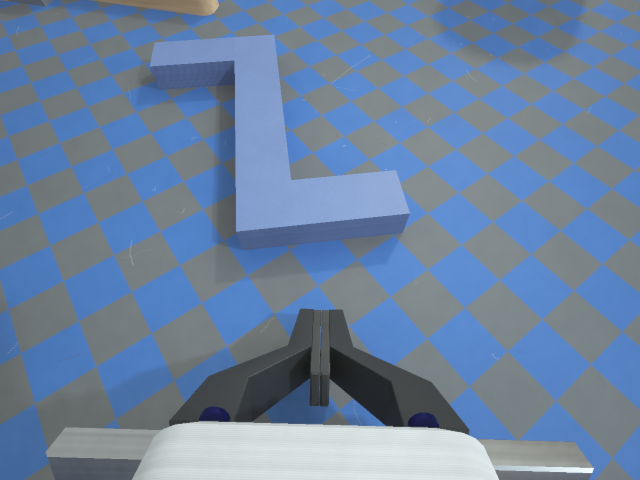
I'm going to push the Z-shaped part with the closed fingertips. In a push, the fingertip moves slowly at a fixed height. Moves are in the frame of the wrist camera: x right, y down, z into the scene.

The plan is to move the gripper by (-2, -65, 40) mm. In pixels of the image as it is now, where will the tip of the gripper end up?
(316, 146)

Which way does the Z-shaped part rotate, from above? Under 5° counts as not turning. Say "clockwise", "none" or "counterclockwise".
counterclockwise
